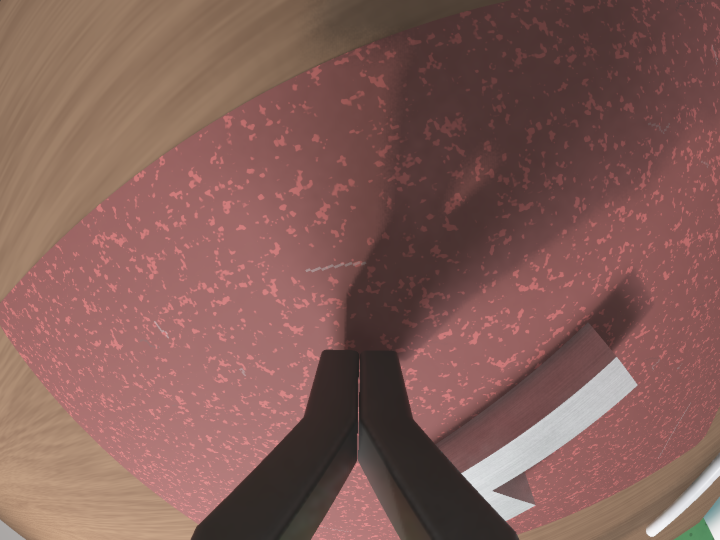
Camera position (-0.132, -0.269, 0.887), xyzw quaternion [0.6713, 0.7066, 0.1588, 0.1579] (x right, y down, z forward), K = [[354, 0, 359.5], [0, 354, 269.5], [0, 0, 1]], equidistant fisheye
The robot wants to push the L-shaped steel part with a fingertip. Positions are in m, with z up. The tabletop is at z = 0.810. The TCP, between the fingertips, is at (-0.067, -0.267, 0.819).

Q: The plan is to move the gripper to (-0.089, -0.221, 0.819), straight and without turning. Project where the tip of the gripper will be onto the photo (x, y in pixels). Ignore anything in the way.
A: (544, 314)

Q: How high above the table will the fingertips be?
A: 0.009 m

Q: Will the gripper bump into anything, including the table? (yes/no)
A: no
